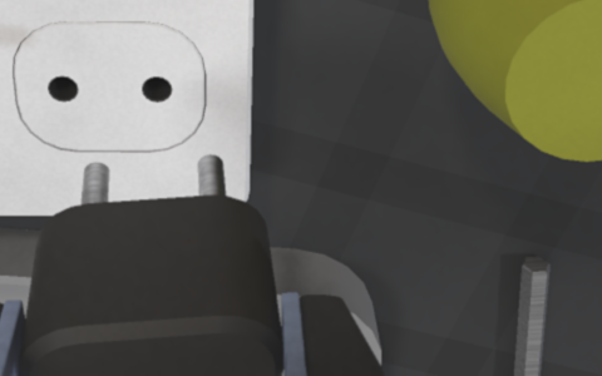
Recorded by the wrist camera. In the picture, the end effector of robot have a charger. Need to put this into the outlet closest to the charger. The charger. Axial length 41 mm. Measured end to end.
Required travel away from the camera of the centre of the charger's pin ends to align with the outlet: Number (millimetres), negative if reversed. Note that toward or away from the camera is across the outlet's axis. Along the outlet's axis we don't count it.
7.8
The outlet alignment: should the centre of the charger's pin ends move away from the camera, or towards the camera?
Away
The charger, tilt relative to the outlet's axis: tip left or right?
Left
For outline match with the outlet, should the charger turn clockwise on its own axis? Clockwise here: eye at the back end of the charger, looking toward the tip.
Yes
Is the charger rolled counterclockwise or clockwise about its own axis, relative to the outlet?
Counterclockwise
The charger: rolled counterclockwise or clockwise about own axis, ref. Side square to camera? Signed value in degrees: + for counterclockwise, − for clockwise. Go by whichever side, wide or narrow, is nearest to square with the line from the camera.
4
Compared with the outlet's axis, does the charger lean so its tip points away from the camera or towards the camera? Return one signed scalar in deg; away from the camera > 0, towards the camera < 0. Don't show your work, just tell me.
-4
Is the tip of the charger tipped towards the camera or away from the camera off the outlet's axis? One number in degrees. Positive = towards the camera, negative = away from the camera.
4
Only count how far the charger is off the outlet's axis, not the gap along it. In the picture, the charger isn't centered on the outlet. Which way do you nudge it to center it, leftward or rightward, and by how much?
Leftward, 10.2 mm
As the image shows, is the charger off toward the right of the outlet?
Yes
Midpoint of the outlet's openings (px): (110, 89)
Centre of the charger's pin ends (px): (153, 166)
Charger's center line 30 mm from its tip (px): (153, 310)
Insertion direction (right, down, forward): [-0.01, -0.44, 0.90]
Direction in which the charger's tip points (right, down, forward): [-0.07, -0.51, 0.86]
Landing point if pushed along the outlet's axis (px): (165, 64)
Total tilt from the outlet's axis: 6°
